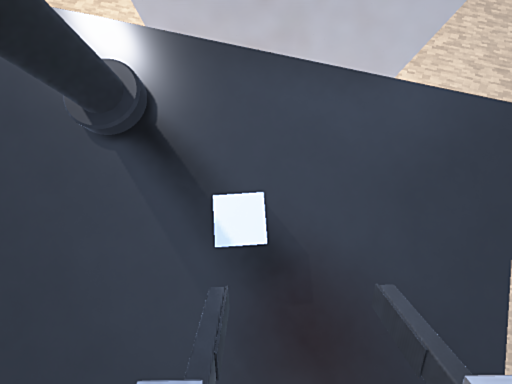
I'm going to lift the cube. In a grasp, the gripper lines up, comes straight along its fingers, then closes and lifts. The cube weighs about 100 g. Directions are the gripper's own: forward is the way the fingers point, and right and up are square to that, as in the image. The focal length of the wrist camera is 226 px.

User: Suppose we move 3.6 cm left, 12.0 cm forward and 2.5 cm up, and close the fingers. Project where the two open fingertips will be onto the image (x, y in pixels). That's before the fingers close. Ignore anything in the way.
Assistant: (203, 183) and (275, 183)

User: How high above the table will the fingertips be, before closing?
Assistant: 5.2 cm

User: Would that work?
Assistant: No
